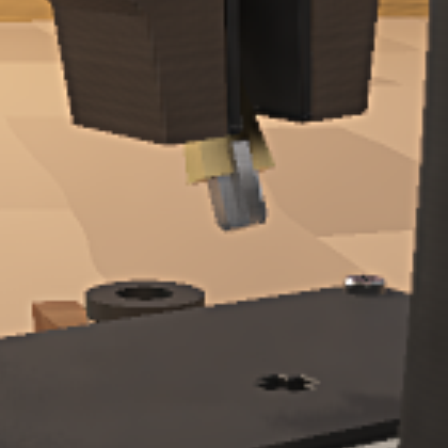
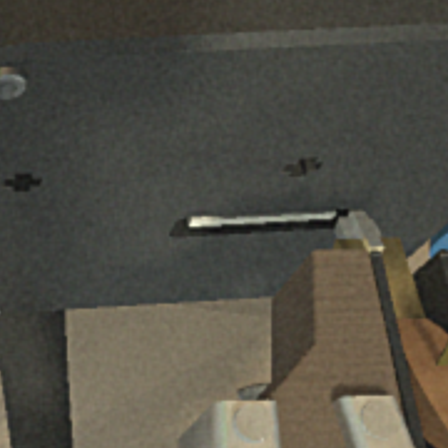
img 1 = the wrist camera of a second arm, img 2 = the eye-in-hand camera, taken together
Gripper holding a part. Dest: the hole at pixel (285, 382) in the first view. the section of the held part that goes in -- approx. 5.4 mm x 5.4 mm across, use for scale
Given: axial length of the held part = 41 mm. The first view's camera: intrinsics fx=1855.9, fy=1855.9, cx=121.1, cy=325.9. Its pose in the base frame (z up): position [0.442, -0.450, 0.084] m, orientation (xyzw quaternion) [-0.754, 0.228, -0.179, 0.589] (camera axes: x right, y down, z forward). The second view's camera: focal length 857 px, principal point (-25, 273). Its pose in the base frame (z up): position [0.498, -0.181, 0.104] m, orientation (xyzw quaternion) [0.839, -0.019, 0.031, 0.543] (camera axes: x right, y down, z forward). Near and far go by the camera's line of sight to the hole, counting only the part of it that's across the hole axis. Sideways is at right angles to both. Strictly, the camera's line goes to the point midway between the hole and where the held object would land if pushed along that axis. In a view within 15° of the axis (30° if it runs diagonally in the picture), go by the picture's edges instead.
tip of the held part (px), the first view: (244, 227)
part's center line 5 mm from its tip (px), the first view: (233, 181)
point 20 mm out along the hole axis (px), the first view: (289, 191)
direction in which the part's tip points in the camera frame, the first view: [0.23, 0.97, -0.04]
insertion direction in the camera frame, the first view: [0.00, 0.97, 0.24]
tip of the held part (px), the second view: (351, 221)
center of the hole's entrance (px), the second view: (302, 168)
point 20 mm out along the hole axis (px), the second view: (331, 275)
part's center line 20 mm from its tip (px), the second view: (401, 318)
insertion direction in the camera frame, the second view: [-0.07, -0.91, 0.41]
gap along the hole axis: 14.8 mm
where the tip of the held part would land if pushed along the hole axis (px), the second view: (328, 139)
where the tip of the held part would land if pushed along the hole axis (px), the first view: (242, 362)
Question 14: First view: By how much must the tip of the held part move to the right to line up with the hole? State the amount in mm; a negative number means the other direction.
4.6
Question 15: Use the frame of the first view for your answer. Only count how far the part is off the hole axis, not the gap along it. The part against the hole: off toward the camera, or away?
away
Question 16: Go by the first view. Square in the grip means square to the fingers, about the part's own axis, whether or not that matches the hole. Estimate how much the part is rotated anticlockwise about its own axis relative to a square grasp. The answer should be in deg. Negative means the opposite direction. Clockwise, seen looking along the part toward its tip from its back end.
1
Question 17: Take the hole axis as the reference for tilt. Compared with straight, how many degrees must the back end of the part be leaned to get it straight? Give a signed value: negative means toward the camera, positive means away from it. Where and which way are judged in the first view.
-15°
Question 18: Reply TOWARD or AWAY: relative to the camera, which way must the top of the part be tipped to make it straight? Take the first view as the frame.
TOWARD
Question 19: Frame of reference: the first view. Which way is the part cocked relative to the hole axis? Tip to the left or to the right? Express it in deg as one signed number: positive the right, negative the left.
15
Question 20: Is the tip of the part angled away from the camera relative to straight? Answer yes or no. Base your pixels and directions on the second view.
yes
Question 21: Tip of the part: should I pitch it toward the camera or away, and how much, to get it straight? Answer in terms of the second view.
Toward, 20°
